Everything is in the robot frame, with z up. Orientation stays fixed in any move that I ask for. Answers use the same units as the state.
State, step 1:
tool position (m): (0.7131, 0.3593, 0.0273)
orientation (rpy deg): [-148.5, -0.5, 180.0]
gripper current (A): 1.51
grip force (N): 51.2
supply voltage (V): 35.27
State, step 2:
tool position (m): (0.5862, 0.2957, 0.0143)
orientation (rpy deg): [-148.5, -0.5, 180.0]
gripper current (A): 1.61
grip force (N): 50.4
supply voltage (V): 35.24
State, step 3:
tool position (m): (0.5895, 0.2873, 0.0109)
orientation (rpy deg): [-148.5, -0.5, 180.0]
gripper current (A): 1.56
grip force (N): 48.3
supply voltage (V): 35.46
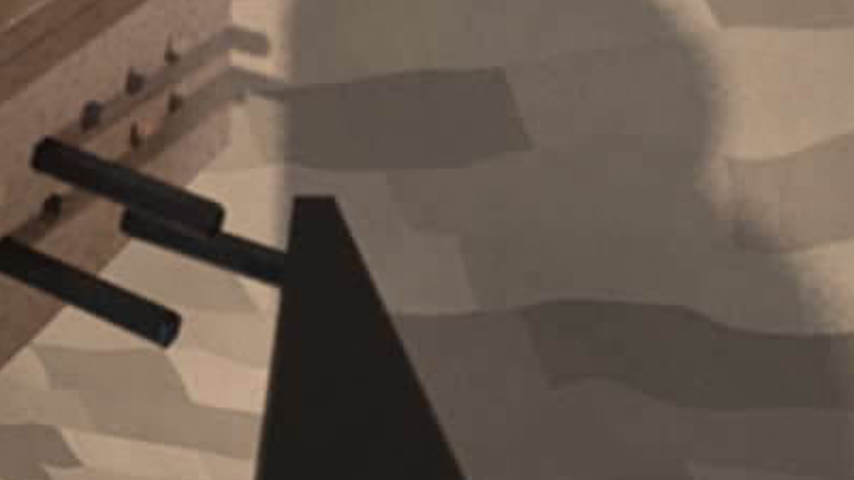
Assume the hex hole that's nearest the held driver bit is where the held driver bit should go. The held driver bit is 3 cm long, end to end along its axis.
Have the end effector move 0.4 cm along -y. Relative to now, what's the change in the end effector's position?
(0.0000, -0.0040, 0.0000)
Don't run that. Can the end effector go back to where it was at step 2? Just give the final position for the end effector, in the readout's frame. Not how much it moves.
(0.5862, 0.2957, 0.0143)
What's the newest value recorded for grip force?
48.3 N
